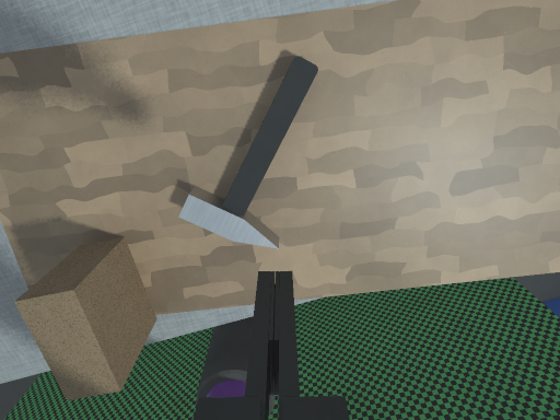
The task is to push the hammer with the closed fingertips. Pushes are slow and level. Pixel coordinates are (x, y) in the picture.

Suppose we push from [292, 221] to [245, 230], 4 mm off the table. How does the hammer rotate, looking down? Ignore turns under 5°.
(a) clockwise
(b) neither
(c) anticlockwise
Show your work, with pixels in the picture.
In the picture, it goes mostly left.
The center of mass is at [228, 211].
The push's line passes below the center of mass.
Pushing left, below the center of mass, turns it clockwise.
Answer: a
